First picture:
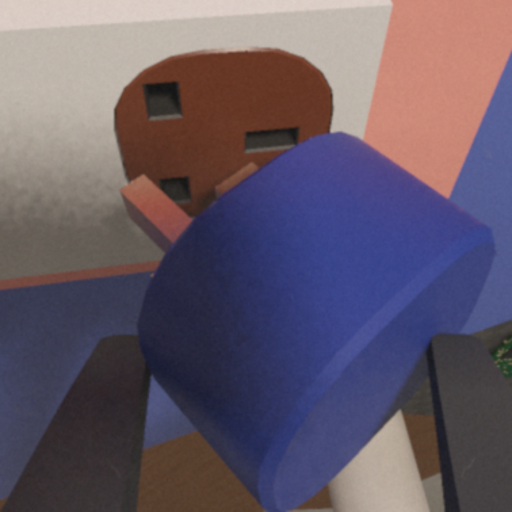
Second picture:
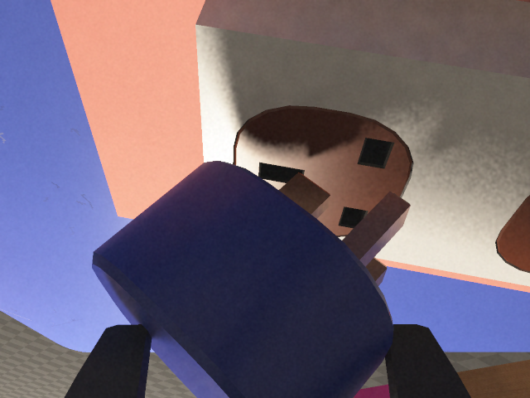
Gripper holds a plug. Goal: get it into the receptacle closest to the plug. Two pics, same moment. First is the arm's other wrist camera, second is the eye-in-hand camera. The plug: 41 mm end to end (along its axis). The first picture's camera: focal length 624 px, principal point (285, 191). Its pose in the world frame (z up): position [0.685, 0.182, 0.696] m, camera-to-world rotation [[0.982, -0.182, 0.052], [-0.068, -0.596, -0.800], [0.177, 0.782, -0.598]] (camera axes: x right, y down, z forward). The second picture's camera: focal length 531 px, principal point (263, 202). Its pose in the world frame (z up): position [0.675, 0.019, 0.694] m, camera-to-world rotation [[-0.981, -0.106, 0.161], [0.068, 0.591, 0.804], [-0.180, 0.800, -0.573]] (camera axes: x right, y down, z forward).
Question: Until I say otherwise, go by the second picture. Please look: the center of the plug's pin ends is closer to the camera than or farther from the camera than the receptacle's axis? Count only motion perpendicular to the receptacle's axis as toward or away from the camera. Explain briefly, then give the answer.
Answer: The second picture: leading end at (345, 210), receptacle at (317, 180)
The first picture: leading end at (197, 205), receptacle at (227, 144)
Let g be the gap along the axis, d the offset away from the second picture's camera, and s the offset to the right in the second picture
s ≈ 6.3 mm
In the second picture it looks 4.7 mm out along the axis: 0.78 g + 0.62 d - 0.02 s = 4.7
In the first picture it looks 9.0 mm out along the axis: 0.74 g - 0.67 d - 0.01 s = 9.0
Solving: g = 9.0 mm, d = -3.6 mm
So: Closer
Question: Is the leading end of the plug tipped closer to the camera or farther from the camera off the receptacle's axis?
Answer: Closer
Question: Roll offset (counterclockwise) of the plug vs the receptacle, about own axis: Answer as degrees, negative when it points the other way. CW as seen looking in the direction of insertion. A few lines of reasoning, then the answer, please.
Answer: Across its leading end, its midline runs from (299, 176) to (396, 246)
Matched to the receptacle, that would run from (299, 174) to (395, 248)
So it's rolled about 4° counterclockwise
So: 4
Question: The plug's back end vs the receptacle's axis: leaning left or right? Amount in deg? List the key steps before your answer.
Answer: Leading end at (345, 210)
30 mm back along its center line: (232, 322)
If it were straight, that would be at (328, 366)
The difference has a component of 101.8 px left
At about 6.21 px/mm, that's 101.8 / 6.21 = 16.4 mm
Its back end leans asin(16.4 / 30) = 33° that way, so its leading end points right
So: 33° left
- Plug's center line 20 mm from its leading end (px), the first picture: (281, 282)
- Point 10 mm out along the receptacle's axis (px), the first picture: (235, 191)
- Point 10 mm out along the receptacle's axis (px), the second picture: (310, 220)
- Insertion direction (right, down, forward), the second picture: [0.18, -0.80, 0.57]
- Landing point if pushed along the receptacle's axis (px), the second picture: (349, 173)
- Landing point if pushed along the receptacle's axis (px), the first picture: (192, 163)
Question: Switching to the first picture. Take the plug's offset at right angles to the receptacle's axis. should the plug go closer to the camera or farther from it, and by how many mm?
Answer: closer to the camera, 3.8 mm
